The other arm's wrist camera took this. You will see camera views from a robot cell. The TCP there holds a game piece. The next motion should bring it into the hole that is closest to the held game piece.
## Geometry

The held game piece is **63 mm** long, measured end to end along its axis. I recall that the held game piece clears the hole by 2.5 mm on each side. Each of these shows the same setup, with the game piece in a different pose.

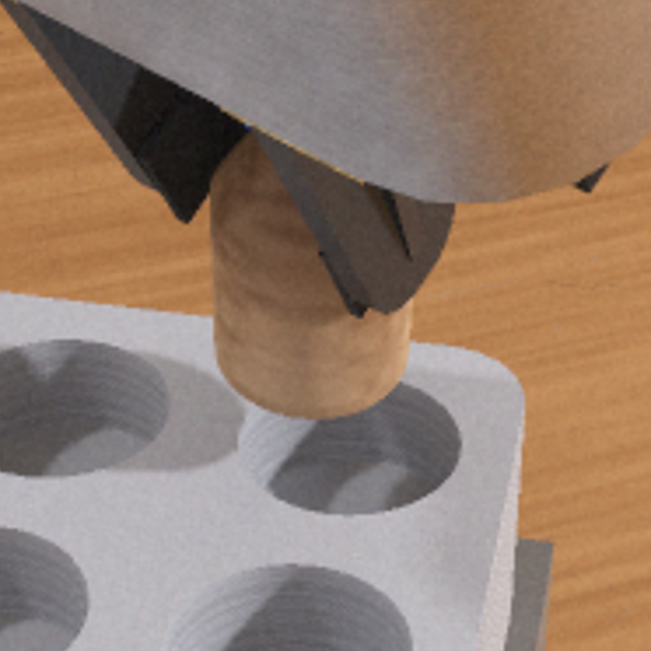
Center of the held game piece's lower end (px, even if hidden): [311, 348]
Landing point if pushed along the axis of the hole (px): [313, 425]

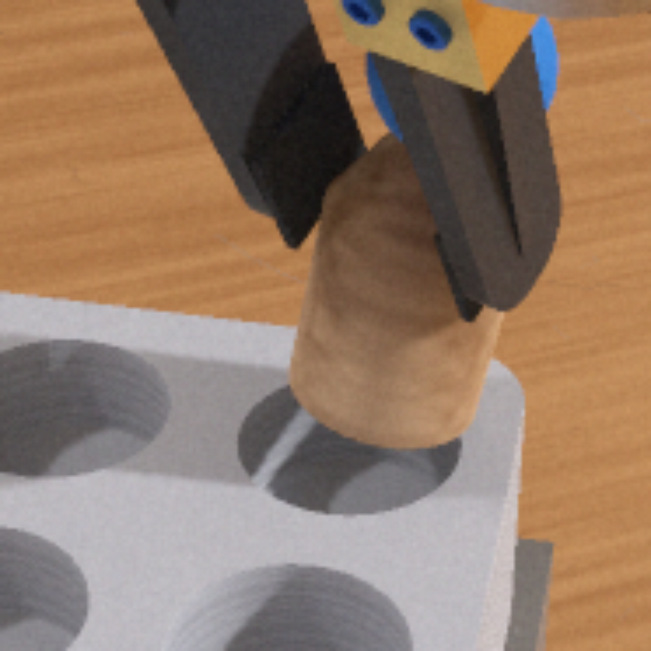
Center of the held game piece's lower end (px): [382, 391]
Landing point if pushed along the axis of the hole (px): [382, 437]

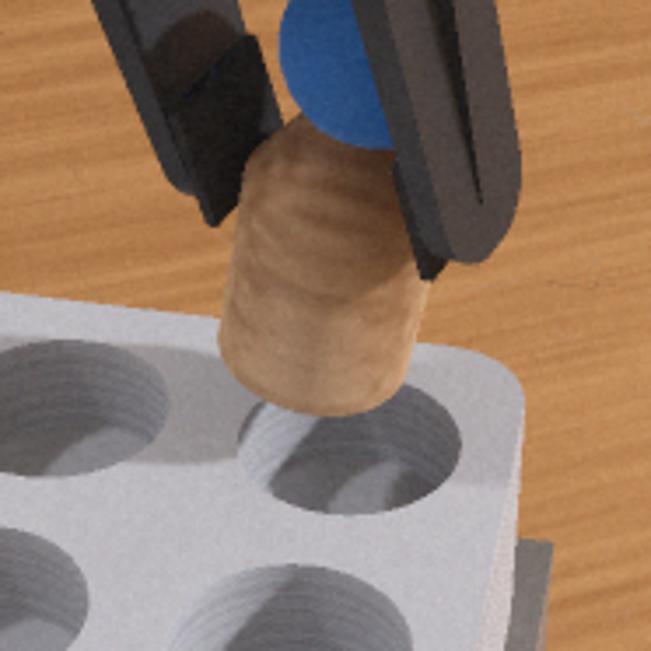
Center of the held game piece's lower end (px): [313, 350]
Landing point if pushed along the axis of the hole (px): [314, 418]

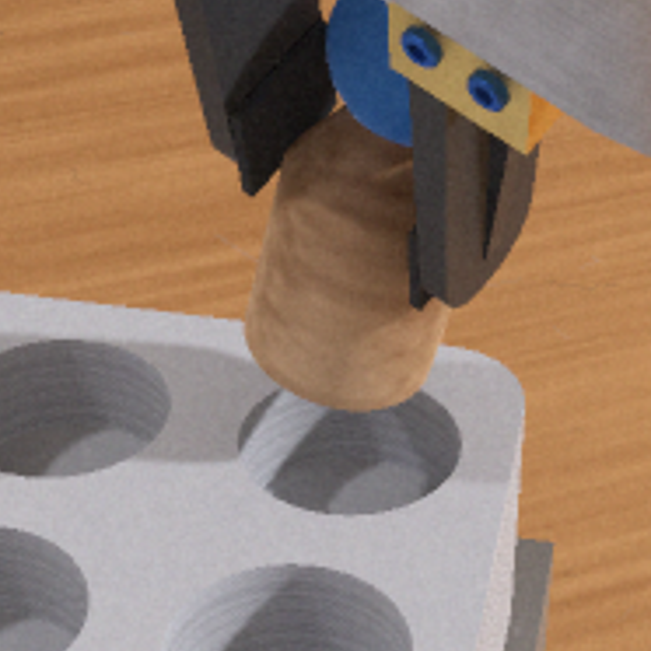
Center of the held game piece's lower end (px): [338, 342]
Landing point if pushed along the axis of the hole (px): [338, 417]
